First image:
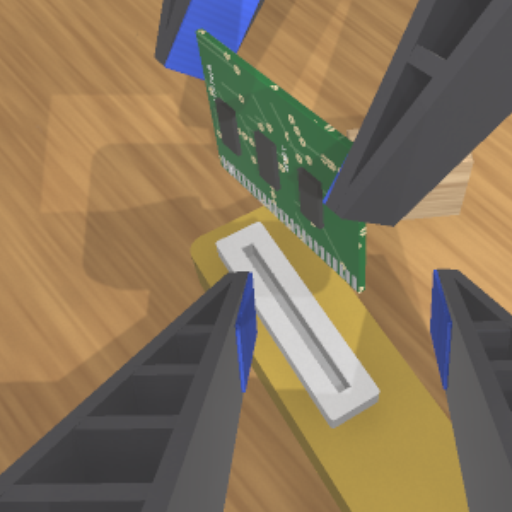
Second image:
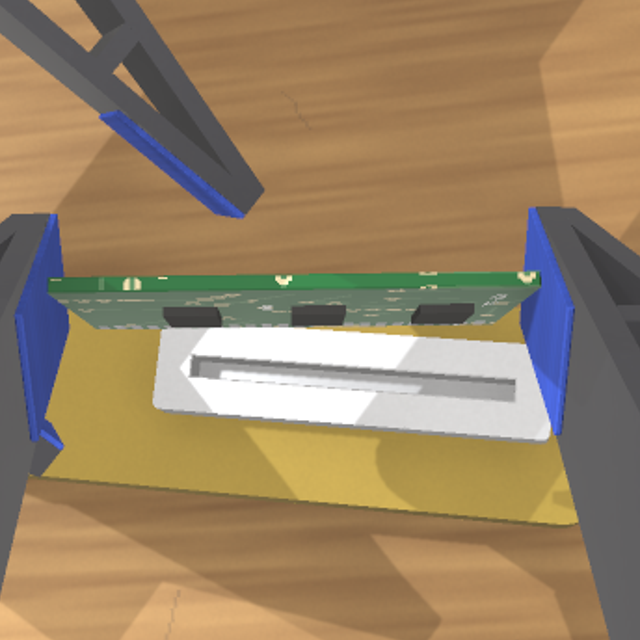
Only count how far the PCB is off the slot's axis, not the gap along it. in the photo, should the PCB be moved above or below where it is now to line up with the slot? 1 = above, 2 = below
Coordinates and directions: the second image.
2
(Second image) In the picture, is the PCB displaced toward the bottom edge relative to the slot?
No
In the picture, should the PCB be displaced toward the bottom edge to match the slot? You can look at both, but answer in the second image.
Yes
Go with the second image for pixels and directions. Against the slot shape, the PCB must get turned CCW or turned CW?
CW
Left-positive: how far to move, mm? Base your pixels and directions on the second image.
-2.0 mm
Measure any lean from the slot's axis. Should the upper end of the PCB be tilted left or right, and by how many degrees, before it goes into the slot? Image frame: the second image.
Left, 9 degrees
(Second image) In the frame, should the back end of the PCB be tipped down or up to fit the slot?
up
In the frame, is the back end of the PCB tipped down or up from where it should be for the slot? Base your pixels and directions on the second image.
down
